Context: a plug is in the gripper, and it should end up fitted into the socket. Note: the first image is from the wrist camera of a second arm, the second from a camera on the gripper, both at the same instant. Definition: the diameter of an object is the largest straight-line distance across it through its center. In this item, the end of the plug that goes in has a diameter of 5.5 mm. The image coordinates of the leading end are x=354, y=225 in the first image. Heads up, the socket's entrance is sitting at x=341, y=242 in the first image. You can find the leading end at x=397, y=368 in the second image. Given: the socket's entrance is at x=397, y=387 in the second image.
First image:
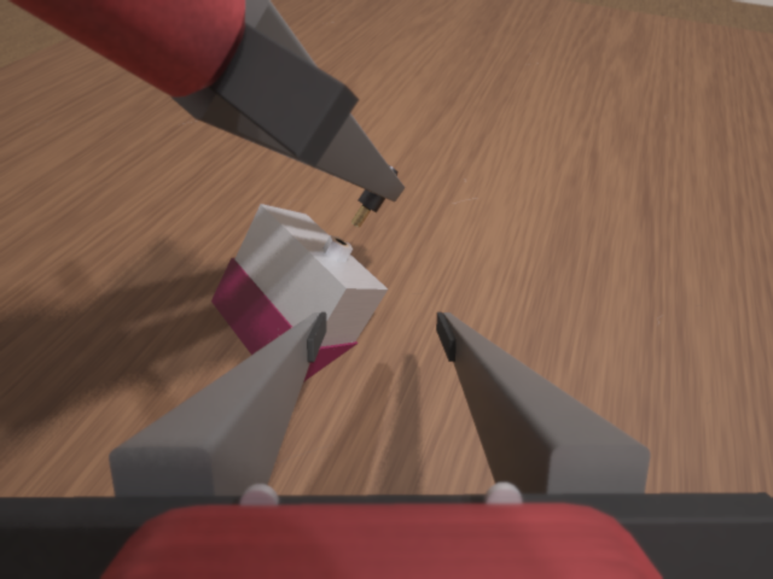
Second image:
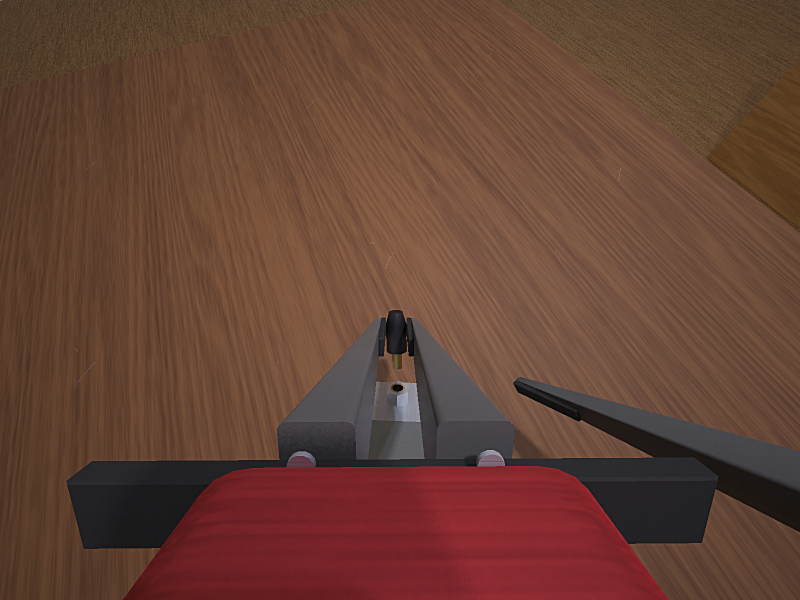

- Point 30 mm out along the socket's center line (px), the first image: x=371, y=189
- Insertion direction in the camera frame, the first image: [-0.50, 0.80, 0.33]
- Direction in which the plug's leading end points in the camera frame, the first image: [-0.55, 0.81, 0.19]
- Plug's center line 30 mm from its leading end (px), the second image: x=395, y=317
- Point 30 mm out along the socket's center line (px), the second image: x=397, y=340
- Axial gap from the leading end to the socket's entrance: 10.1 mm
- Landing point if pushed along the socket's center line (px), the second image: x=397, y=384
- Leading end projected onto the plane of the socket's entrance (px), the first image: x=345, y=242
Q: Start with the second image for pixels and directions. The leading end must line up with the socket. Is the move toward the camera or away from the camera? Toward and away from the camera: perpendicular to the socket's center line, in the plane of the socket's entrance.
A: Toward
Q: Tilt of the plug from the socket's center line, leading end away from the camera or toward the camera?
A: Toward
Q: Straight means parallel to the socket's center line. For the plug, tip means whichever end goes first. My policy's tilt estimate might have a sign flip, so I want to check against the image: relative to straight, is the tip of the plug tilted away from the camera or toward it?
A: The tip is tilted toward the camera.
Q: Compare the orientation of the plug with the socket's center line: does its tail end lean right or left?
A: Left
